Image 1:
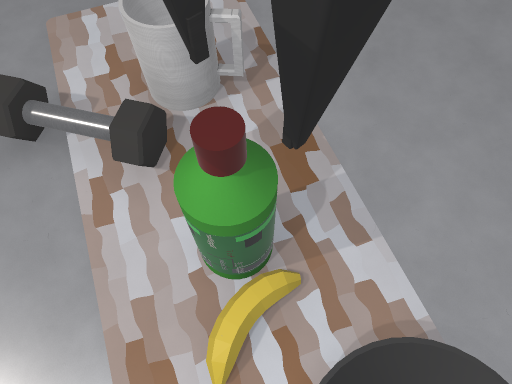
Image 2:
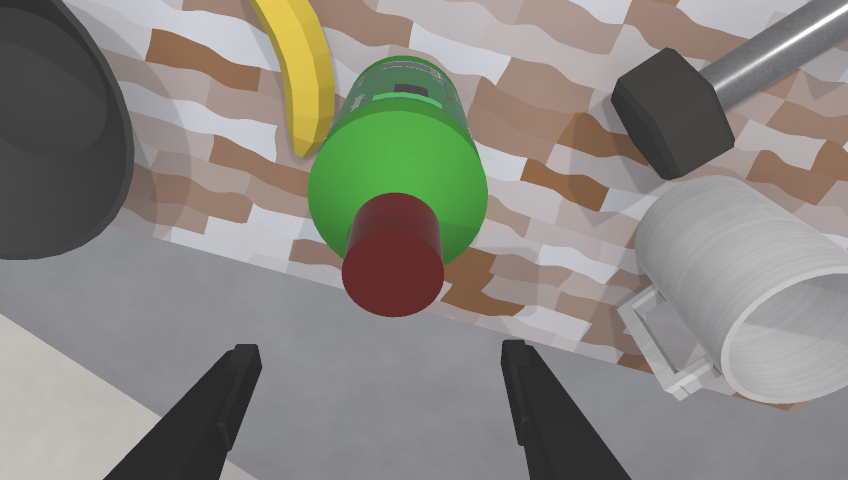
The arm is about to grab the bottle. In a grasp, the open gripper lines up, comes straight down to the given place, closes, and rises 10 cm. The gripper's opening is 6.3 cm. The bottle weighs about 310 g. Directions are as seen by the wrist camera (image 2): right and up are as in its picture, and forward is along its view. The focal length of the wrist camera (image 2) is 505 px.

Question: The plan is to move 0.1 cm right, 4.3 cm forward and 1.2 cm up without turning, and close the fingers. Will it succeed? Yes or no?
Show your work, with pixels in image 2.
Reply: Open fingertips: (303, 291) and (485, 289)
Their height above the table: 13.7 cm
Way in: clear.
Between the pads: nothing. They close 0.6 cm to the side of it.
Answer: No

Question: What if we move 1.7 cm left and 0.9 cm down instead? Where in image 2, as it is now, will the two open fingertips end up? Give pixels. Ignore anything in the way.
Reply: (195, 391) and (436, 387)

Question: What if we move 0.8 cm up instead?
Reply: (260, 325) and (501, 322)
